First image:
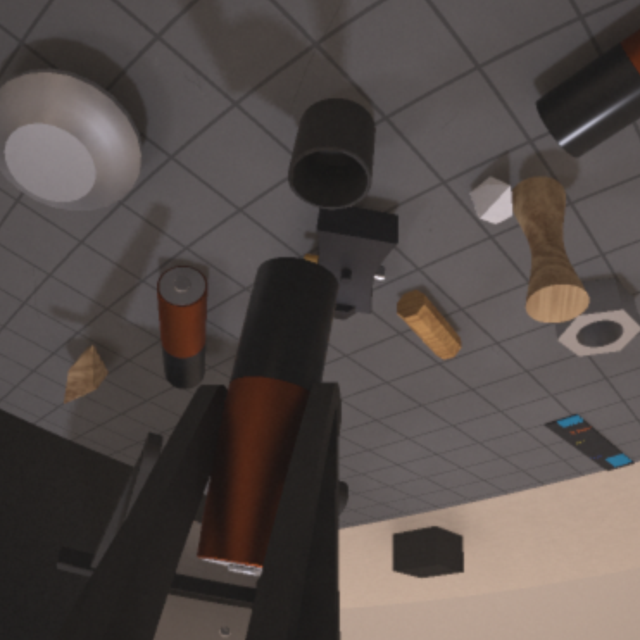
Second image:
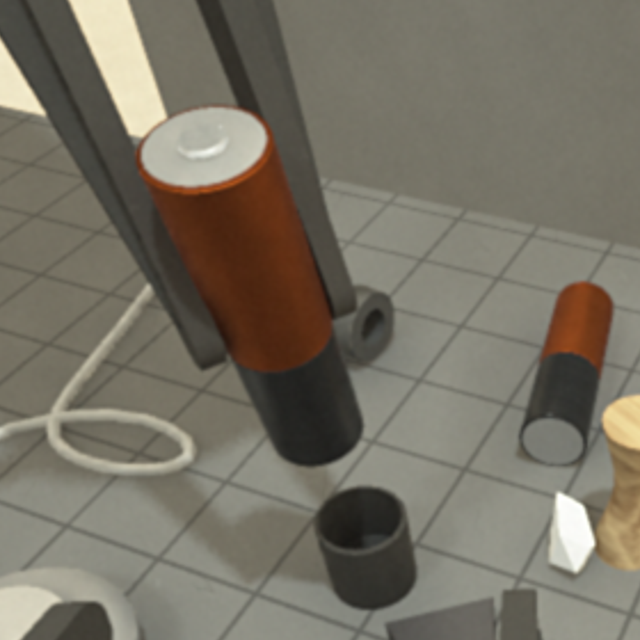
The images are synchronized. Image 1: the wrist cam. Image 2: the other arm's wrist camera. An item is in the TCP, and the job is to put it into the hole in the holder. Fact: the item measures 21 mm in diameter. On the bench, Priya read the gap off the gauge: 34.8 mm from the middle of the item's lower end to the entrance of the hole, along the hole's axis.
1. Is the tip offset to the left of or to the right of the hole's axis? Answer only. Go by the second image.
Left

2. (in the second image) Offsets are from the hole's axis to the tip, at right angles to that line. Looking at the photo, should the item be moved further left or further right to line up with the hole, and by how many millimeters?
Further right, 4 mm

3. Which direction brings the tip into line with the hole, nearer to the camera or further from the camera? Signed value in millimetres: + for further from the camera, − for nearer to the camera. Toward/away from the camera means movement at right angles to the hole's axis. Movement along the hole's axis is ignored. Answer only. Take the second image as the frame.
3

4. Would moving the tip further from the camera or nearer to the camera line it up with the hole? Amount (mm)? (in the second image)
3 mm further

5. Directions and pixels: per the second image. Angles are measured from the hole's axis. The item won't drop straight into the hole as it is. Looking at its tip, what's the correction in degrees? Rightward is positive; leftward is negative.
-4.0°

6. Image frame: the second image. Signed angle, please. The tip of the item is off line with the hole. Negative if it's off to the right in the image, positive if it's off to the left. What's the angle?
-4.0°

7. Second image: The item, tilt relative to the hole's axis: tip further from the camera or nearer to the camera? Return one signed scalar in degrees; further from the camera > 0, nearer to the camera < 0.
8.5

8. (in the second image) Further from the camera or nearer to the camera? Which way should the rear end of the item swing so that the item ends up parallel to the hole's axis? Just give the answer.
Further
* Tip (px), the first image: (297, 279)
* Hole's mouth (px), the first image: (329, 180)
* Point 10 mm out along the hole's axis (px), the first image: (325, 204)
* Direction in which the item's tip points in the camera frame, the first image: [0.08, -0.91, 0.40]
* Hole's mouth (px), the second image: (360, 518)
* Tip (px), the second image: (317, 430)
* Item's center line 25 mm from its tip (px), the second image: (286, 351)
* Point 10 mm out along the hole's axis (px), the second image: (353, 491)
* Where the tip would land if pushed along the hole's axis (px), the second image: (345, 531)
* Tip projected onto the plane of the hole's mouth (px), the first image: (312, 186)

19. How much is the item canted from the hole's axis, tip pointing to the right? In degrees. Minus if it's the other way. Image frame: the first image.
4.2

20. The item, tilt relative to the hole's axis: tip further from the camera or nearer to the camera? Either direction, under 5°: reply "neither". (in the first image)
Nearer

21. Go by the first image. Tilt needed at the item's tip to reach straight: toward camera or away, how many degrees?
Away, 8.4°
